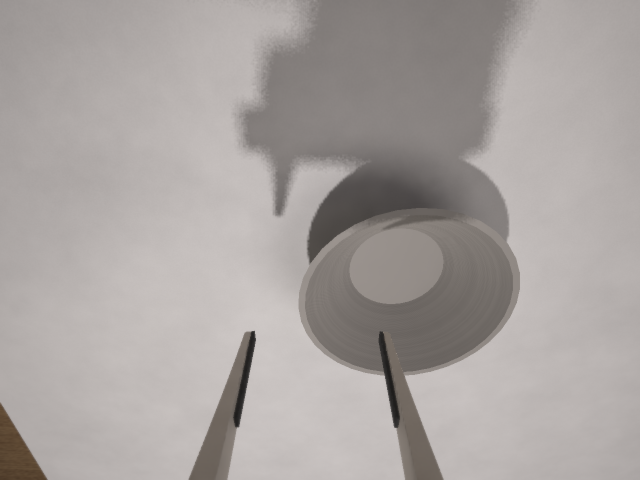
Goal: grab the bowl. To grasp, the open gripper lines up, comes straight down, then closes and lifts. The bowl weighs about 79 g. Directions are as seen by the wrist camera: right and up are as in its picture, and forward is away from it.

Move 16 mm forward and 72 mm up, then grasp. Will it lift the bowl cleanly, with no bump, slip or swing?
No.

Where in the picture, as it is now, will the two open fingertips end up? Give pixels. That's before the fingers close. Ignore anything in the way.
(262, 176) and (374, 177)

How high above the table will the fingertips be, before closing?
17 mm

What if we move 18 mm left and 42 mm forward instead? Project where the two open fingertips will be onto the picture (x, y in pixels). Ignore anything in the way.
(236, 315) and (333, 315)

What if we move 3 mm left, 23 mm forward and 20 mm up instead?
(257, 282) and (365, 283)
